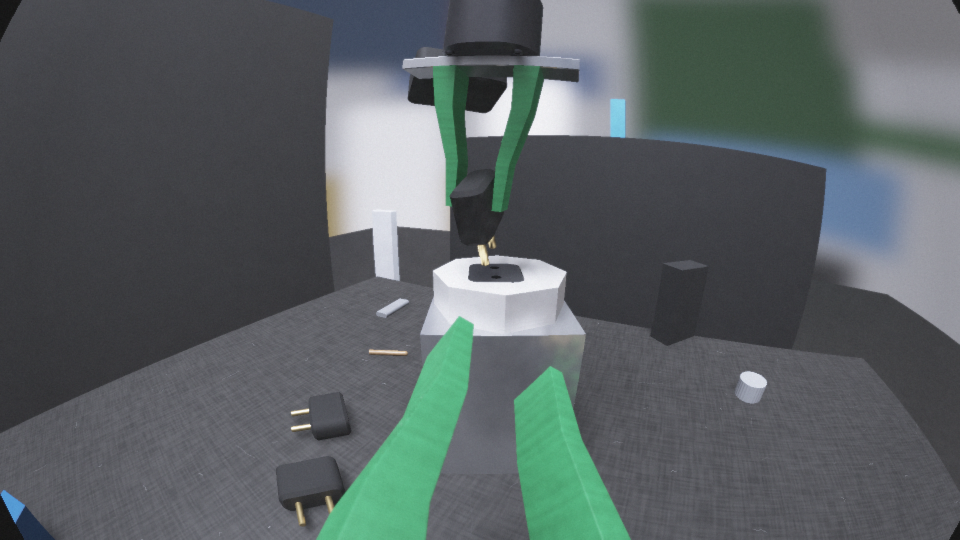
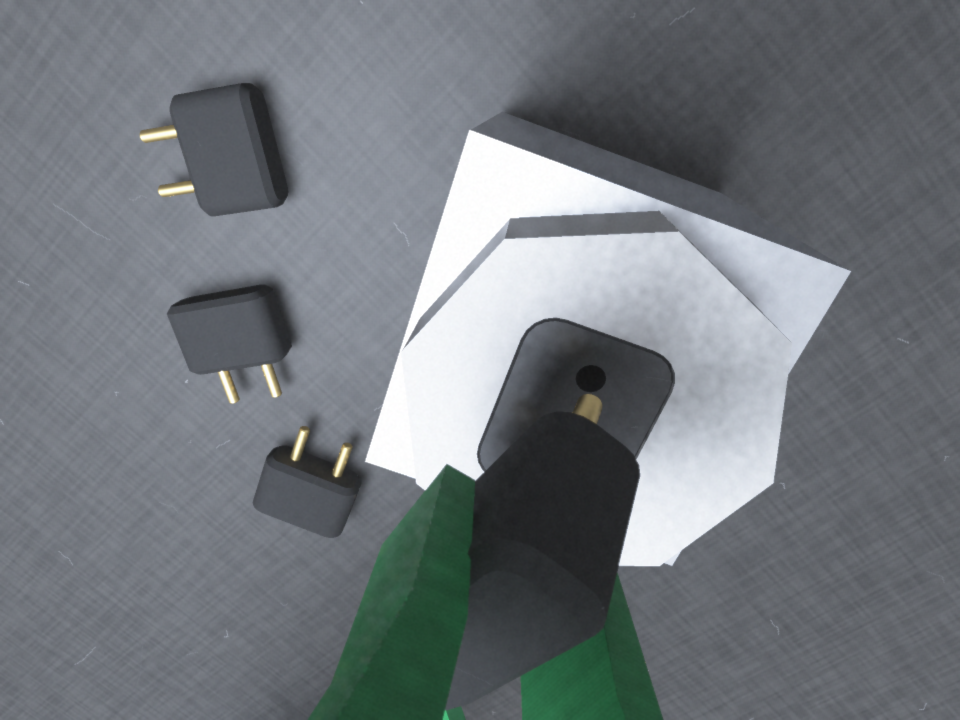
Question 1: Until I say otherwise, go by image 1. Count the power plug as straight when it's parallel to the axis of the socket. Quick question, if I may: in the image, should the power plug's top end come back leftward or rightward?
It should come back 11° rightward.
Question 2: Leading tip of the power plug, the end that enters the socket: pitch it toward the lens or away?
Toward the lens
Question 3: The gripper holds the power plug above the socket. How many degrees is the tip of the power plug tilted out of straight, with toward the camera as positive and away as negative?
-15°
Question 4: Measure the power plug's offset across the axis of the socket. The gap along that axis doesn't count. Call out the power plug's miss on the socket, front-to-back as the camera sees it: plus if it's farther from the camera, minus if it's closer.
+1.2 mm
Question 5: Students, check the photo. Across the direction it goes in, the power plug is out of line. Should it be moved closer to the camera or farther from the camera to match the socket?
Closer
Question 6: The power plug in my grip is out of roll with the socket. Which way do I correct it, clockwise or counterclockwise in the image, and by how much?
Counterclockwise, by 16°.
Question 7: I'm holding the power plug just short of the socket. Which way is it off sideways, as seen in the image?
Left.
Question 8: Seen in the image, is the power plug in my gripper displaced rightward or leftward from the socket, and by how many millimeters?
Leftward, 3.5 mm
